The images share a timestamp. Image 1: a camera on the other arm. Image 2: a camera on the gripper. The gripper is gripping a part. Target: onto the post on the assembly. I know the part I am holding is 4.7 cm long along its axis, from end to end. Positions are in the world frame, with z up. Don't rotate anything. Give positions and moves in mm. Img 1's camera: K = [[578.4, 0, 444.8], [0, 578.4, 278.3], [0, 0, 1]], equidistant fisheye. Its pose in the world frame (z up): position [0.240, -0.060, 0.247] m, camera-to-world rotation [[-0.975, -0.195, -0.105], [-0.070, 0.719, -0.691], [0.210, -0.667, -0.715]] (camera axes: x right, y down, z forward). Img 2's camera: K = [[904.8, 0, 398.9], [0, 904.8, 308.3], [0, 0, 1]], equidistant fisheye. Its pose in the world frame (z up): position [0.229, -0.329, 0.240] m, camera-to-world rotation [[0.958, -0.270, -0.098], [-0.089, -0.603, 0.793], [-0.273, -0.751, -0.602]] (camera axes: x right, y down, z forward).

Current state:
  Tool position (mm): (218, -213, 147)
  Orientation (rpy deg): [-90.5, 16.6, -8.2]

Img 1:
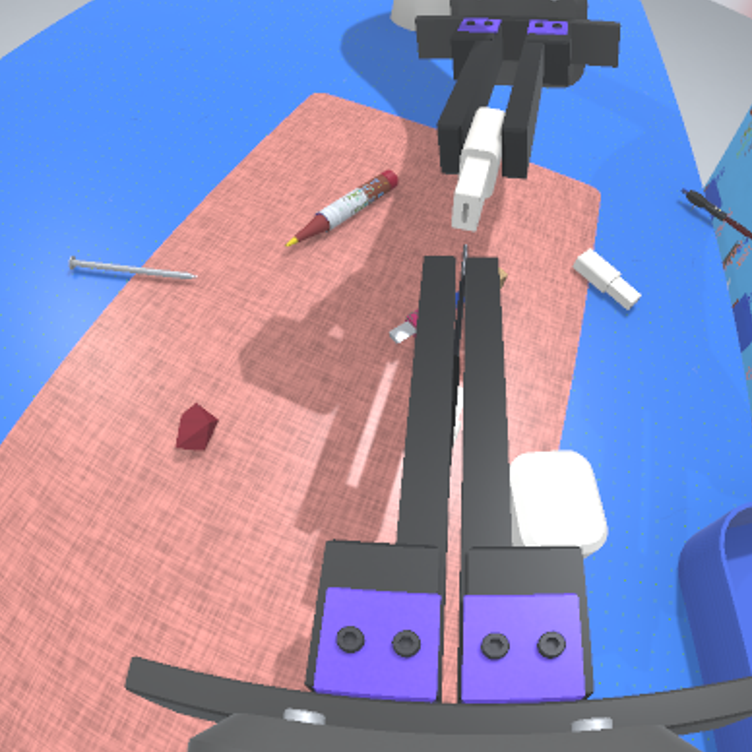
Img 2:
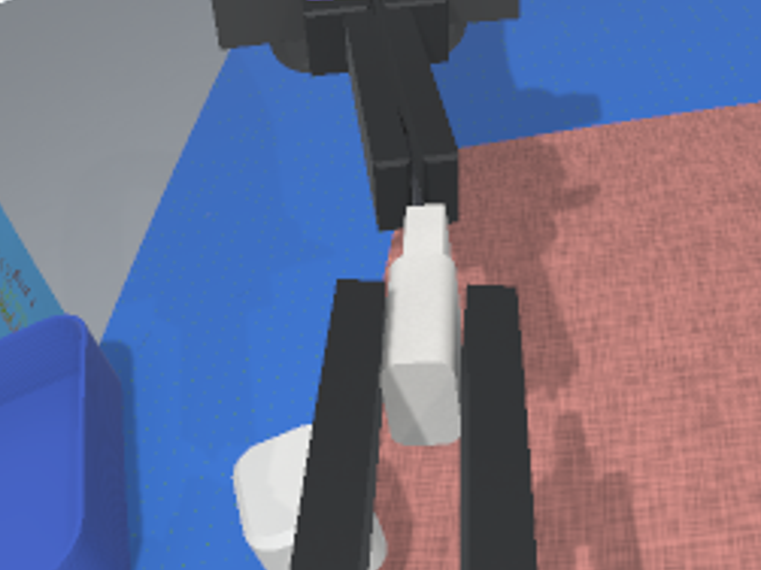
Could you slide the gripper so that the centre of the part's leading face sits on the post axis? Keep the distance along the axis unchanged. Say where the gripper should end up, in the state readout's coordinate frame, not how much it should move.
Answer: (217, -213, 146)
